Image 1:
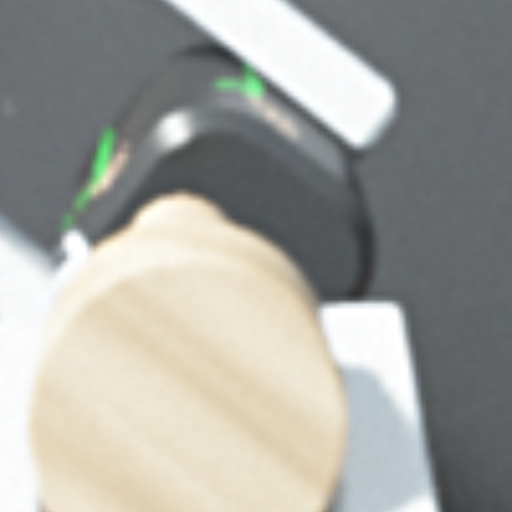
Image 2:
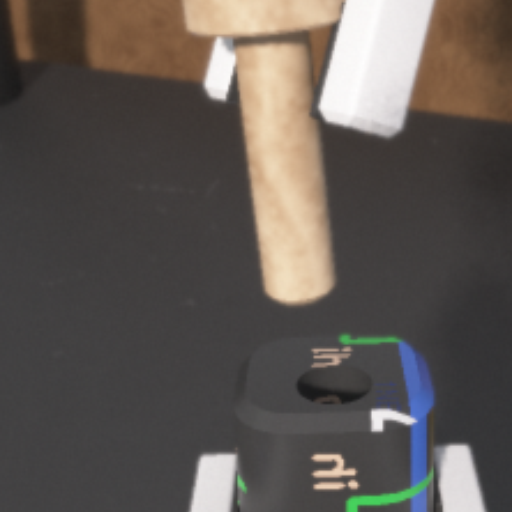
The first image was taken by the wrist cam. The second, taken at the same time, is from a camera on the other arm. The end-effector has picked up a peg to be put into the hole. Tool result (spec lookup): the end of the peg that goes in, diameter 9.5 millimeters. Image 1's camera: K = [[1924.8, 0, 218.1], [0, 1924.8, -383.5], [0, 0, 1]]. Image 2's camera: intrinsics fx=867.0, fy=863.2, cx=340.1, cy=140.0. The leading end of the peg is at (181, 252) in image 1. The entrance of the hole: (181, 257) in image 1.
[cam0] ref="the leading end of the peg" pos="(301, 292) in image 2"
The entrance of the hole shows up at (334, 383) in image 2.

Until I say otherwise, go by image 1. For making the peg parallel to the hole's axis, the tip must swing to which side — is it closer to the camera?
Yes

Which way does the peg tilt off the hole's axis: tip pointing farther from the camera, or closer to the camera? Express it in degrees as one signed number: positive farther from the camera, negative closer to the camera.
4

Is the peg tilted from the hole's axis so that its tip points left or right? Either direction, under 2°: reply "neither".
neither

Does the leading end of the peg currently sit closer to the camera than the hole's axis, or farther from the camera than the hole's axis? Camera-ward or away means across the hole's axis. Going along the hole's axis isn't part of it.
Closer

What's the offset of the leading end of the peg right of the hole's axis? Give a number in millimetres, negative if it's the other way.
0
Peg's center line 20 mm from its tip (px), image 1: (183, 311)
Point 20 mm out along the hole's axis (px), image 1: (178, 328)
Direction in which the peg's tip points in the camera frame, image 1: [-0.03, 0.11, 0.99]
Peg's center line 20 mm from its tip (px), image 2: (284, 150)
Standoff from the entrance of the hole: 16 mm
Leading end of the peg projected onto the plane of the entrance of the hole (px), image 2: (305, 395)
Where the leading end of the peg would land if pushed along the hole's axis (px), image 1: (184, 204)

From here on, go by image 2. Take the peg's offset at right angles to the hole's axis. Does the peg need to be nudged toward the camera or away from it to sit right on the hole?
Away from it
